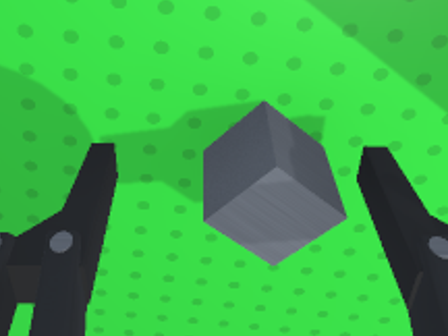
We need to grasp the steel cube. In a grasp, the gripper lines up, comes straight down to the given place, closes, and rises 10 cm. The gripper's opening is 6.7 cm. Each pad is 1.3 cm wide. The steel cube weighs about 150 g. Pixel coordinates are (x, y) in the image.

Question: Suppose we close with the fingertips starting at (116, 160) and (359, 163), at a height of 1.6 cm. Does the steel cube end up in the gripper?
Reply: No.
